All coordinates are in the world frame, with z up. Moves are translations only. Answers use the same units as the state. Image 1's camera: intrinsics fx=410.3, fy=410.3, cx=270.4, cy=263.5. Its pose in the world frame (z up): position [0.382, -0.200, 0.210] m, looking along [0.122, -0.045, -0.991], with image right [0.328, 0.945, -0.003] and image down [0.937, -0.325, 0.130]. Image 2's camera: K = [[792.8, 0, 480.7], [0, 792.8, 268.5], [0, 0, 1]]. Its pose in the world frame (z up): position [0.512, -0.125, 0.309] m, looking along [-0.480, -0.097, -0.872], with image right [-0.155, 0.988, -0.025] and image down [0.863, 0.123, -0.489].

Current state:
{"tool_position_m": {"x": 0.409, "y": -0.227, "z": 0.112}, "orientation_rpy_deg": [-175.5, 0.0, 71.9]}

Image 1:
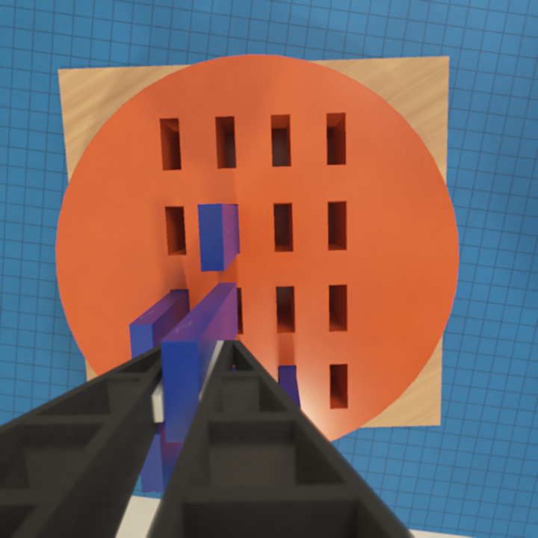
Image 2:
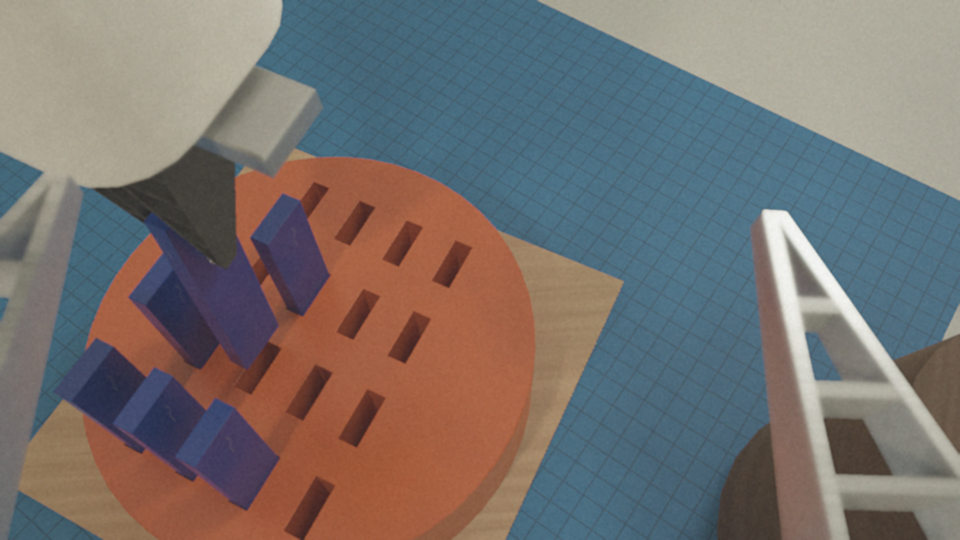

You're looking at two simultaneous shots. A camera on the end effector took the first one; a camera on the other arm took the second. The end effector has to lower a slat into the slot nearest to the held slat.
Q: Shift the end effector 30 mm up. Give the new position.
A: {"x": 0.409, "y": -0.227, "z": 0.142}
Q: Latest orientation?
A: [-175.5, 0.0, 71.9]
